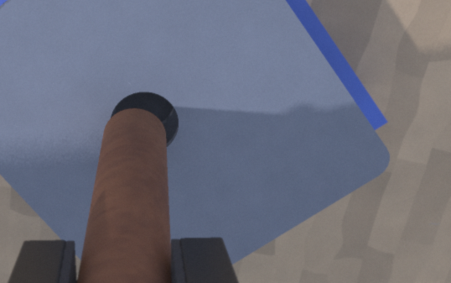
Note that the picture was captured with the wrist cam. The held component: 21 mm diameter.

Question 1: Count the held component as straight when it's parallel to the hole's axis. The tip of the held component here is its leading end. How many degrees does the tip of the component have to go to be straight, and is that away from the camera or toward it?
2°, away from the camera

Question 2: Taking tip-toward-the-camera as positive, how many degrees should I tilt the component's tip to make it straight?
-2 degrees

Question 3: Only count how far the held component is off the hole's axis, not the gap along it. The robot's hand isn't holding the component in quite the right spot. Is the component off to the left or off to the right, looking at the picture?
It's off to the left.

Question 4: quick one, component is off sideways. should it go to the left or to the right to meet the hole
to the right

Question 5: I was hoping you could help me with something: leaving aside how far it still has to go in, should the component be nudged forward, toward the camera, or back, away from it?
forward

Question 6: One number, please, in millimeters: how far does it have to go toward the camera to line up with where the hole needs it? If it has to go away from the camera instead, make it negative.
+3 mm
